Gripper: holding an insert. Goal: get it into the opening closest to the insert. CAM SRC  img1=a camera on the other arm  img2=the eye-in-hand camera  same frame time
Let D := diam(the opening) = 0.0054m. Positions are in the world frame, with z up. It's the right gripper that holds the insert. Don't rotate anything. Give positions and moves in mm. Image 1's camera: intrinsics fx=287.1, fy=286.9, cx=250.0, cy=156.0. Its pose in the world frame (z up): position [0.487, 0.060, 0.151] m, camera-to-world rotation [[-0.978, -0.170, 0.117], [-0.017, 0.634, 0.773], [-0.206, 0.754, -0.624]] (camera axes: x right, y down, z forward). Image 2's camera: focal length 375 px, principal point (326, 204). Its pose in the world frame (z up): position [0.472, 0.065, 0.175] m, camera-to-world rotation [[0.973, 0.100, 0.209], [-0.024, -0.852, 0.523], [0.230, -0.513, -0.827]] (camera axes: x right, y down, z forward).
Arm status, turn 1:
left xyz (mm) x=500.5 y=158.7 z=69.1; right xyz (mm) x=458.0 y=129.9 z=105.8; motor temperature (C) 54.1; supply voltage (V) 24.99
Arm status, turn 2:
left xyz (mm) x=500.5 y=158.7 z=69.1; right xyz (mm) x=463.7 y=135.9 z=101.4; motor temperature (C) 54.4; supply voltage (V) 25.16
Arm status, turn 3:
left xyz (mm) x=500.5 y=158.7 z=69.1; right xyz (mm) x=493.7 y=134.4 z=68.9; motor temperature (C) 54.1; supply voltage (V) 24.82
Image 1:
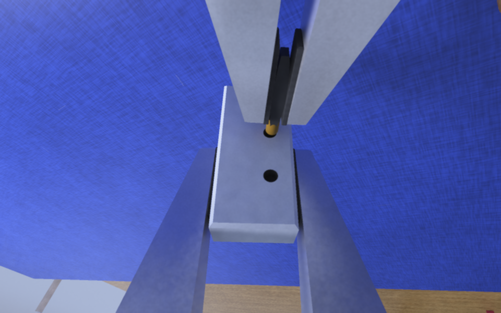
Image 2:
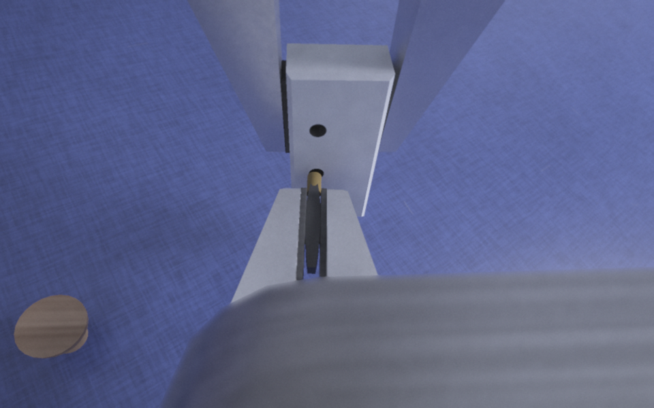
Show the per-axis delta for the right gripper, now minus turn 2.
x=30.0 y=-1.5 z=-32.5

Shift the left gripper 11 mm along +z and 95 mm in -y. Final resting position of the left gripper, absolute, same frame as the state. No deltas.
x=500.5 y=63.7 z=80.1

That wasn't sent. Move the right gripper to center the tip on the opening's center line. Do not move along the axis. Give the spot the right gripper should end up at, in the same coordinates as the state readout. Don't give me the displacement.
x=494.3 y=134.5 z=69.7
